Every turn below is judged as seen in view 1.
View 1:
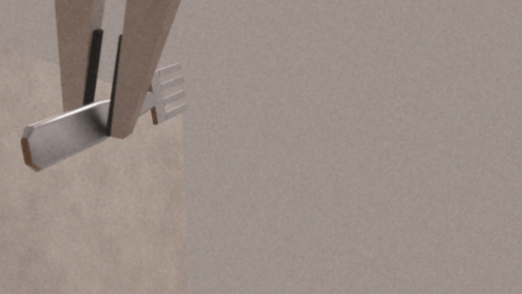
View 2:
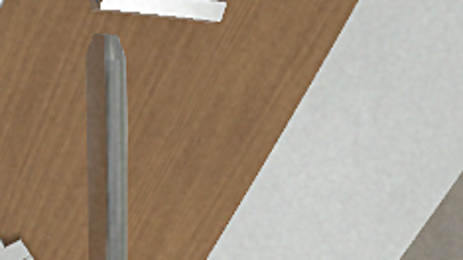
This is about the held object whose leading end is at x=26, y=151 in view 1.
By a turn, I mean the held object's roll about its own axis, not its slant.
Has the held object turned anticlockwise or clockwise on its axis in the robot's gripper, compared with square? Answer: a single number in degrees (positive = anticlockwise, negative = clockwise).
19

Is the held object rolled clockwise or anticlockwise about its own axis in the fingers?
Anticlockwise
